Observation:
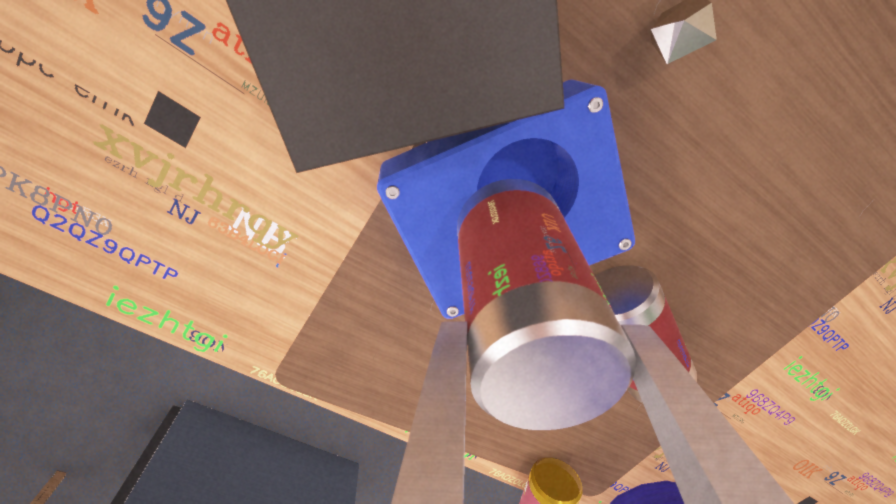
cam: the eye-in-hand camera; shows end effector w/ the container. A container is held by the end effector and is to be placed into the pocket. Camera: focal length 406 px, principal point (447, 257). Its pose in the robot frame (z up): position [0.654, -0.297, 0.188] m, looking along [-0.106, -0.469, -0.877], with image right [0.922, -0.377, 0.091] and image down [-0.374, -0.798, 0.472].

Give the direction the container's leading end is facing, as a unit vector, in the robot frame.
[0.10, 0.08, -0.99]
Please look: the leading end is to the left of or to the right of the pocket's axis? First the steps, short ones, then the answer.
Leading end at (507, 223), pocket at (528, 190)
Gap along the axis ≈ 12.2 mm
Pushed straight in, it lands at (500, 211)
Its miss has a component of 26.1 px to the left
Scale that way ≈ 2.51 px/mm
Offset = 26.1 / 2.51 = 10.4 mm
So: Left
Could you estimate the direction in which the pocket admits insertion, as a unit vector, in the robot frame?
[0.00, 0.00, -1.00]
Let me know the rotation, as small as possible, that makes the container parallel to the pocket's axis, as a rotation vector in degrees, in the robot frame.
[-5, 6, 0]
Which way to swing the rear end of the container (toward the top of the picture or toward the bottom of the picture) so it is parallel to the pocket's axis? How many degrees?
Up, 7°
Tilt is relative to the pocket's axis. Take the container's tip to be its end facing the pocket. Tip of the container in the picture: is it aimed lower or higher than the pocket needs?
higher
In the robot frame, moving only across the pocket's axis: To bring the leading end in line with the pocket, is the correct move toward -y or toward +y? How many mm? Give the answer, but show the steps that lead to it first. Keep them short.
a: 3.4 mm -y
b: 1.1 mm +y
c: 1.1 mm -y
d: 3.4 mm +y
Move to the right ≈ 10.4 mm, along [0.93, -0.38, 0.00]
Move toward the bottom of the picture ≈ -7.9 mm, along [-0.38, -0.93, 0.00]
y: 10.4 × -0.38 + -7.9 × -0.93 = 3.4 mm
So: d
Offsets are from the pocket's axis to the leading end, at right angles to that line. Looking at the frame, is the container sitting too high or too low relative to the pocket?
Too low
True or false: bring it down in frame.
False
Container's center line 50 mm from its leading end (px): (534, 317)
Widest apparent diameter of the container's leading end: 91 px
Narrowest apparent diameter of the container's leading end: 76 px
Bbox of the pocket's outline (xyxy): [476, 138, 578, 237]
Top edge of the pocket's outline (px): (533, 138)
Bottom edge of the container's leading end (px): (503, 259)
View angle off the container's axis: 32°
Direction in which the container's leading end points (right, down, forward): [-0.03, -0.57, 0.82]
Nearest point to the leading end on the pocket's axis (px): (536, 202)
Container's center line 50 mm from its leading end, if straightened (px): (549, 299)
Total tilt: 8°
